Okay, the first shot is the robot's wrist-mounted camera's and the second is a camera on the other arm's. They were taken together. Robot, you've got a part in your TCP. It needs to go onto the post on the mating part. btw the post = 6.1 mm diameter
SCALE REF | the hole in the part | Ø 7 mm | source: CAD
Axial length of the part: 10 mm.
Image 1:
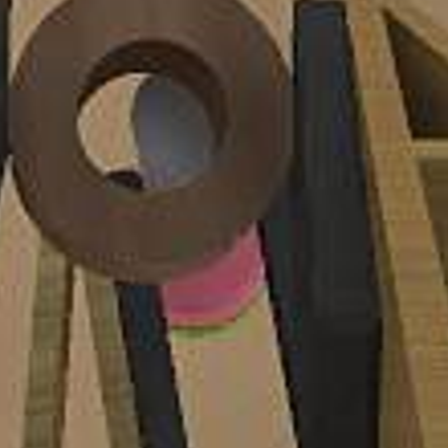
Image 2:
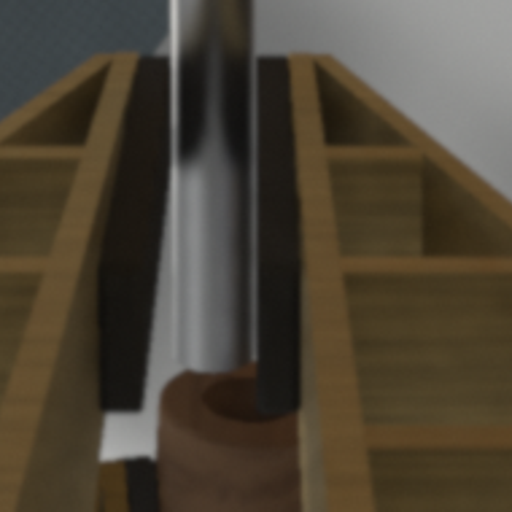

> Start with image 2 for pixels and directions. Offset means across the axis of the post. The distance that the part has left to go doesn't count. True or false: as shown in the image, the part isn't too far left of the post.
True

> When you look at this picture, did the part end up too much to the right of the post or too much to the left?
right

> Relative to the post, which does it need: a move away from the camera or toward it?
away

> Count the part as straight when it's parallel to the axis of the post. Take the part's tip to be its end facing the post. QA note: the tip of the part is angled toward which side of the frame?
Right

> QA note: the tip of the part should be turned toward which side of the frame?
Left
